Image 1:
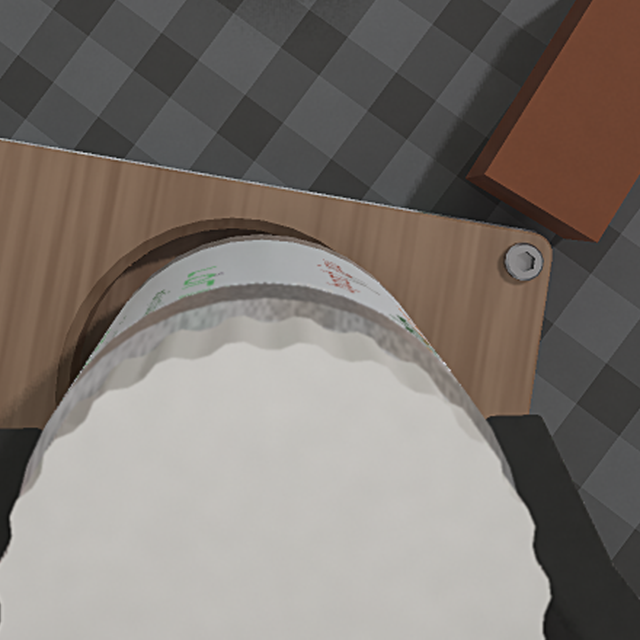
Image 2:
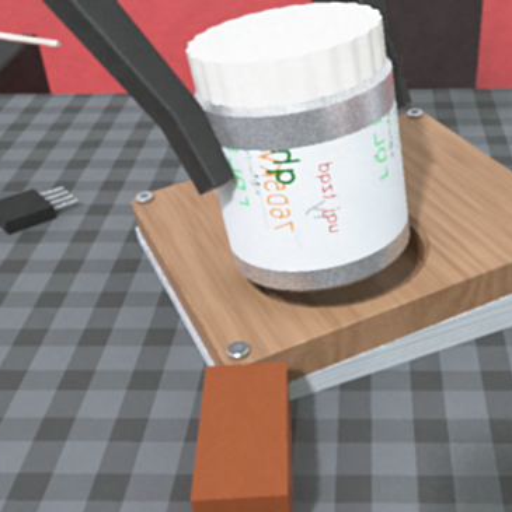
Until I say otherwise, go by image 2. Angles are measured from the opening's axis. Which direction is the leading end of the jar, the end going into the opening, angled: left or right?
right

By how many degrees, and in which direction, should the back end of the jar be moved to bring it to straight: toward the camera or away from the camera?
5°, toward the camera

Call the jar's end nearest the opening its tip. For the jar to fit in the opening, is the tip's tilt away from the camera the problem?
No

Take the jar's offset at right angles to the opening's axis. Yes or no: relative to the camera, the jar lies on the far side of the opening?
No

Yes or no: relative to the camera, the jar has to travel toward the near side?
No

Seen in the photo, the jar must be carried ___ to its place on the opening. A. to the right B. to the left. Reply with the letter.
A
